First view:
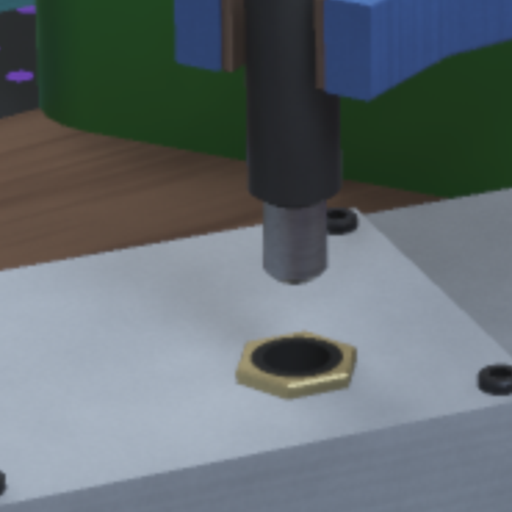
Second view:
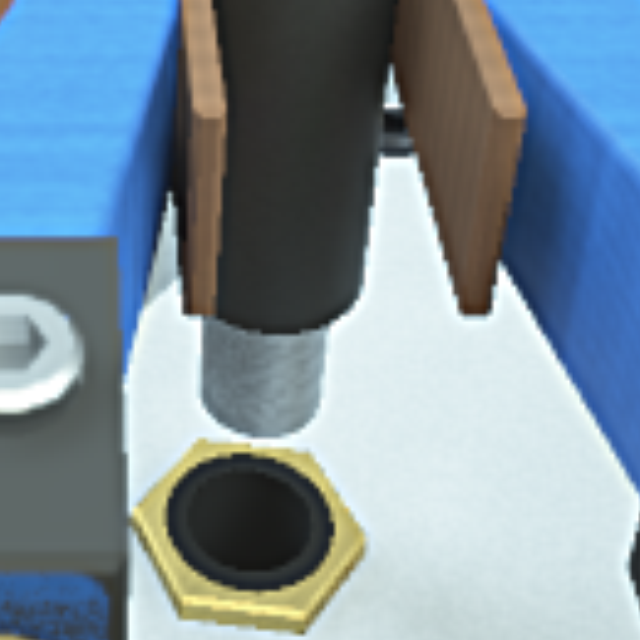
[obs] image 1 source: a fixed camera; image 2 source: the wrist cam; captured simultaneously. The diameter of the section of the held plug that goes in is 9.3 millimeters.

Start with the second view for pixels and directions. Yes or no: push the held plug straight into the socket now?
Yes. It's lined up and straight, so slide it straight in.
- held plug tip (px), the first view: [295, 275]
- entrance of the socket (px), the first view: [296, 357]
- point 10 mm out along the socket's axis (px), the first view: [295, 295]
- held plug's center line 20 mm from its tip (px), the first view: [293, 148]
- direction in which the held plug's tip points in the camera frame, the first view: [-0.01, 0.94, 0.35]
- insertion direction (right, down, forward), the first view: [-0.01, 0.94, 0.35]
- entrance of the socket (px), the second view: [249, 520]
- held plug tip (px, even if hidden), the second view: [258, 404]
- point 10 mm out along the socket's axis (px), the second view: [256, 433]
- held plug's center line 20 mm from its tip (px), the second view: [275, 203]
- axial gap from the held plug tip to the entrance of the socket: 13 mm
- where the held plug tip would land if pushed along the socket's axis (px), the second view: [249, 520]
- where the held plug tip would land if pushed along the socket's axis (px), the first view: [296, 357]
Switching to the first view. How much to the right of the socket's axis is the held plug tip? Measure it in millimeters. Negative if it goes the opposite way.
0
